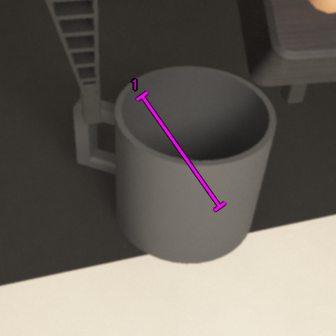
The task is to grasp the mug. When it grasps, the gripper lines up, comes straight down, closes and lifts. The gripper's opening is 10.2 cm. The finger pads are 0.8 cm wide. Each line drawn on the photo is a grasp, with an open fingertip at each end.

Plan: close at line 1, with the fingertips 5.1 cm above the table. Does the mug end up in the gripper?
Yes.
